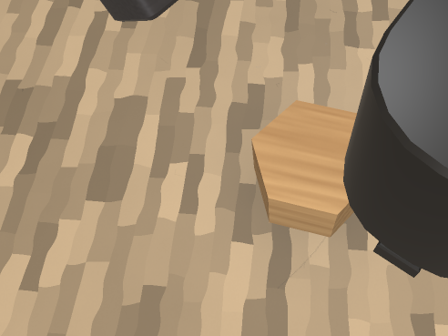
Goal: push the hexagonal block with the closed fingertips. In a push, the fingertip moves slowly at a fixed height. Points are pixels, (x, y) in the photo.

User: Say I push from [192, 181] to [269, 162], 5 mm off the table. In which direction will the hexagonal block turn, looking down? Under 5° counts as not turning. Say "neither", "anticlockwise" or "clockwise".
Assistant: clockwise

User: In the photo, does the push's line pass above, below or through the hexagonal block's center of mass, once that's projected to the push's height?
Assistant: Above it

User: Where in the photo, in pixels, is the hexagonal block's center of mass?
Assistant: [313, 168]

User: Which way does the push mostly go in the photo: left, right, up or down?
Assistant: right
